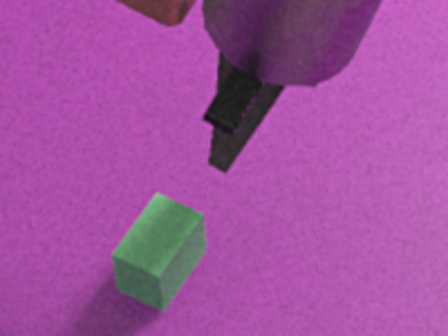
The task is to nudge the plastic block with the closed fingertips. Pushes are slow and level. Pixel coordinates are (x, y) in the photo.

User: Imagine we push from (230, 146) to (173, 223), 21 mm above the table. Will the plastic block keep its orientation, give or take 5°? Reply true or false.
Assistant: true
